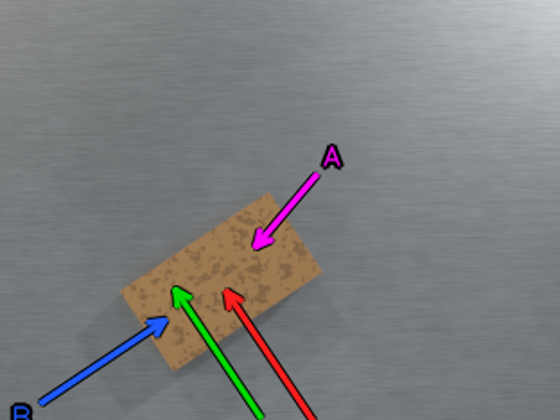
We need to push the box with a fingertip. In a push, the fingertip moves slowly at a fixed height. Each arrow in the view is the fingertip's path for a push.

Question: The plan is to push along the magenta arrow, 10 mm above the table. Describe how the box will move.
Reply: It slides along with almost no turn.
